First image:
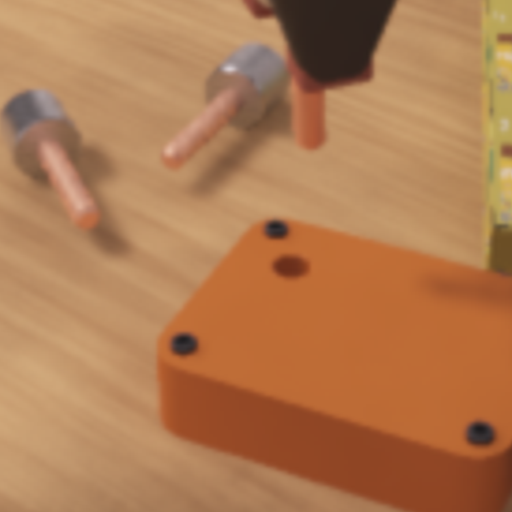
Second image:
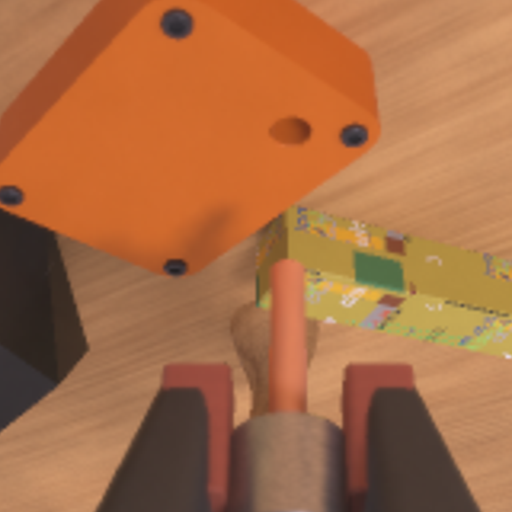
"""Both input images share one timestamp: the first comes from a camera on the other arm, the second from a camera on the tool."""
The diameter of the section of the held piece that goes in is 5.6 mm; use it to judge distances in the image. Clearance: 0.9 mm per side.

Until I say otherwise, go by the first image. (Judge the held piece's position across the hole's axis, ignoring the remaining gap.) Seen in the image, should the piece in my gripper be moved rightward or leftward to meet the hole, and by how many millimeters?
Leftward, 3 mm
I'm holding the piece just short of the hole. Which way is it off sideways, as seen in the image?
Right.
